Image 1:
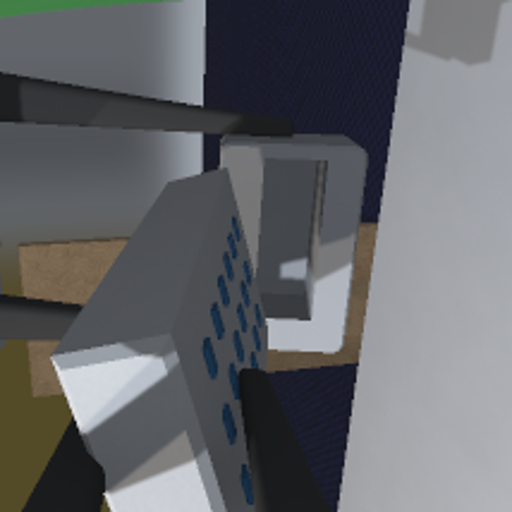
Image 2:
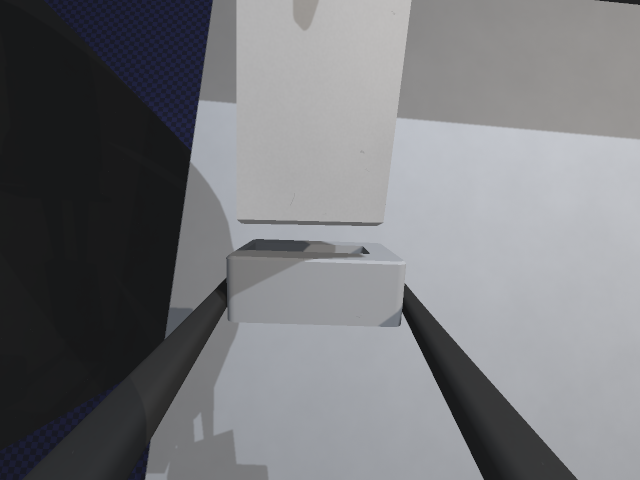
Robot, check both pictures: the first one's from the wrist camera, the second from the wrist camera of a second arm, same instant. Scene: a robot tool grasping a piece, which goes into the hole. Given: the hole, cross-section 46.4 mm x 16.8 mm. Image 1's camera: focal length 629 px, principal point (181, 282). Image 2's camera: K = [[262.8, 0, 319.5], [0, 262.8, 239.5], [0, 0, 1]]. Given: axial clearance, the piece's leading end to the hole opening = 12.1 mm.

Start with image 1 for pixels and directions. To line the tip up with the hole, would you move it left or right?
Right
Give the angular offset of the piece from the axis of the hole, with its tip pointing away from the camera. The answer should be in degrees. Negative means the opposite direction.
-1
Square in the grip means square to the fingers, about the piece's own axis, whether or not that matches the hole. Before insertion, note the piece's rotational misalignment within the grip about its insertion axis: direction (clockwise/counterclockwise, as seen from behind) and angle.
Counterclockwise, 17°
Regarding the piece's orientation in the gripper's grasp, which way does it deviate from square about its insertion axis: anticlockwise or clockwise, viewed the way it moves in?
Anticlockwise
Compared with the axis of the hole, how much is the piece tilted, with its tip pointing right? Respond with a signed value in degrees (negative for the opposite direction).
4
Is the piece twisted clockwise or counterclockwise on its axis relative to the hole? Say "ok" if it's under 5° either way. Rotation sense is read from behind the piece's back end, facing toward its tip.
Counterclockwise
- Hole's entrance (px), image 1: (288, 242)
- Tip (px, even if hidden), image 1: (220, 255)
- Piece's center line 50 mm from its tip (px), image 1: (198, 346)
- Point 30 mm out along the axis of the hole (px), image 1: (300, 280)
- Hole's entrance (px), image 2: (308, 247)
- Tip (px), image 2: (309, 221)
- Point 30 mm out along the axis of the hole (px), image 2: (310, 170)
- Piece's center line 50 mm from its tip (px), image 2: (320, 45)
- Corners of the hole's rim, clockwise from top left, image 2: (244, 249), (255, 242), (362, 245), (370, 253)
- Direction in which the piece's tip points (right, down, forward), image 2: [-0.07, 0.97, 0.22]
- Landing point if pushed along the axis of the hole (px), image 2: (308, 258)
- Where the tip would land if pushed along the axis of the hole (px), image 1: (220, 242)
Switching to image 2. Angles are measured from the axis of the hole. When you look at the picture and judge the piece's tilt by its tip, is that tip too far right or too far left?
The tip is too far left.
